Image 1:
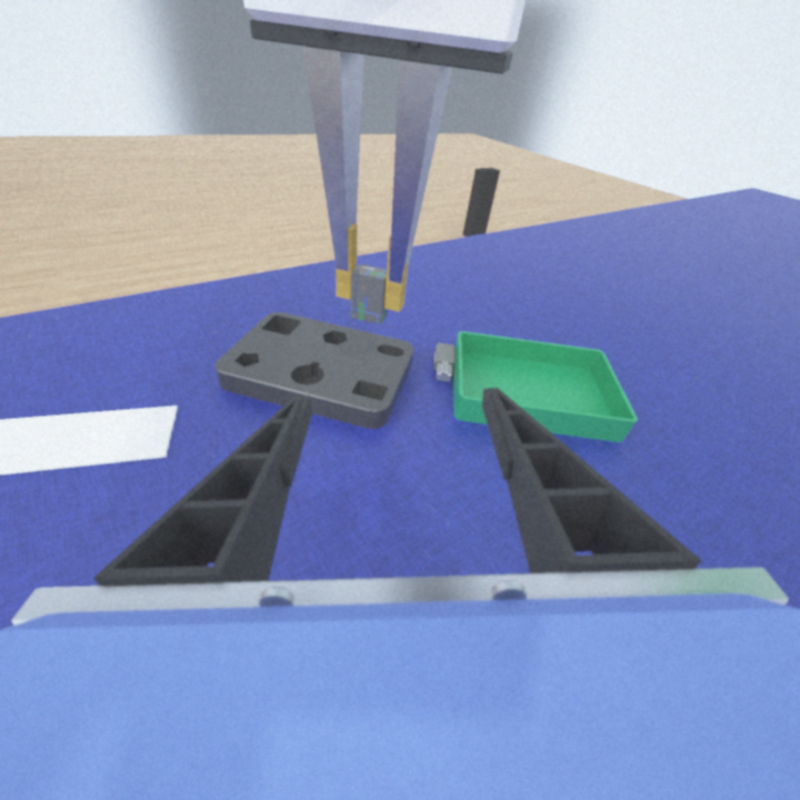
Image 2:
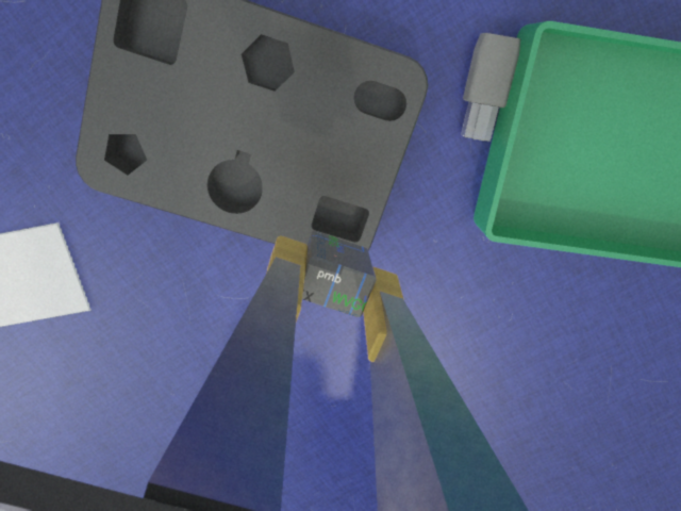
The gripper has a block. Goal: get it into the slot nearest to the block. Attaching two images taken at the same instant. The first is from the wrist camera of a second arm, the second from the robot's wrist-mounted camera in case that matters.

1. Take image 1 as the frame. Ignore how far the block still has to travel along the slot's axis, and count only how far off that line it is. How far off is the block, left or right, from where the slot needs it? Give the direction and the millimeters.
3.4 mm left
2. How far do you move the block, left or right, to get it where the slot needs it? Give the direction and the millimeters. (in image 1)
3.4 mm right
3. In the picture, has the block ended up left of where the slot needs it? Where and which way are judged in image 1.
Yes
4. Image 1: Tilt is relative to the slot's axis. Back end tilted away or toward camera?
away
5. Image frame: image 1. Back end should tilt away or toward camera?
toward
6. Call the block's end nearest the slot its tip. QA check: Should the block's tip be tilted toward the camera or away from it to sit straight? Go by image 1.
The tip should be tilted 2.4° away from the camera.
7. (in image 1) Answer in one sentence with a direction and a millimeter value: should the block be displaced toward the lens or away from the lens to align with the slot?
It should be displaced 3.1 mm toward the lens.
